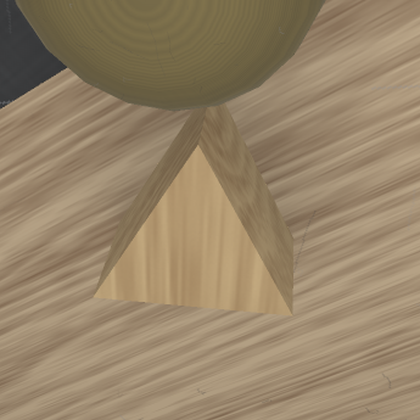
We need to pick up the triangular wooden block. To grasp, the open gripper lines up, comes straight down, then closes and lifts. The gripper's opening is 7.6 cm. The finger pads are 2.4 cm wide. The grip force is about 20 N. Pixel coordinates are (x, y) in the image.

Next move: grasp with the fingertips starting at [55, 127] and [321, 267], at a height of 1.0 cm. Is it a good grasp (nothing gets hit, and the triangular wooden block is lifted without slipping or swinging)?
Yes.
